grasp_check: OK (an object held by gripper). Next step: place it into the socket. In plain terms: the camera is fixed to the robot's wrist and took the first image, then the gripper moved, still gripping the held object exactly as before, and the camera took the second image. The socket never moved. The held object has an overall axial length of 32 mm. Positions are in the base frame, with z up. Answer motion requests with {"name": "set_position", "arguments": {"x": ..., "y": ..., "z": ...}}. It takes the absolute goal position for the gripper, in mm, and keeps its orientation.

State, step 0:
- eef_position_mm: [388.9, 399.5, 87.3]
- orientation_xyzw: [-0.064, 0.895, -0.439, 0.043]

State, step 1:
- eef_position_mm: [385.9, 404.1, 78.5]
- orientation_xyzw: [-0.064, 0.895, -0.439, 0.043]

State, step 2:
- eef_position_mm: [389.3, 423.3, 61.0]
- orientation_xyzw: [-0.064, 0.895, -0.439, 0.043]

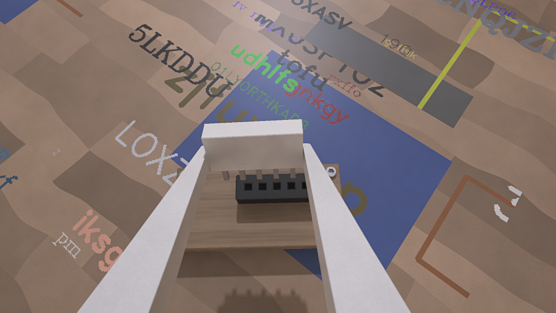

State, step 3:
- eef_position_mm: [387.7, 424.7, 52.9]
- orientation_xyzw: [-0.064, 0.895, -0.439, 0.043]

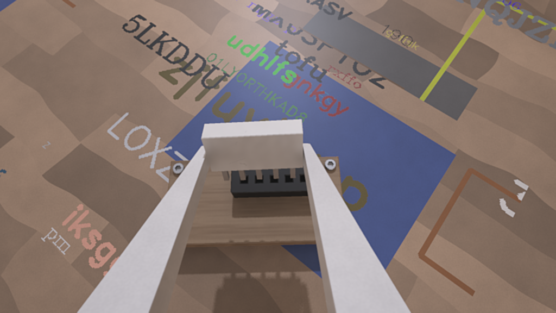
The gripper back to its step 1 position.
{"name": "set_position", "arguments": {"x": 385.9, "y": 404.1, "z": 78.5}}
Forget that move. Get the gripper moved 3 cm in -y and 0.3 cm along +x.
{"name": "set_position", "arguments": {"x": 390.7, "y": 394.7, "z": 52.9}}
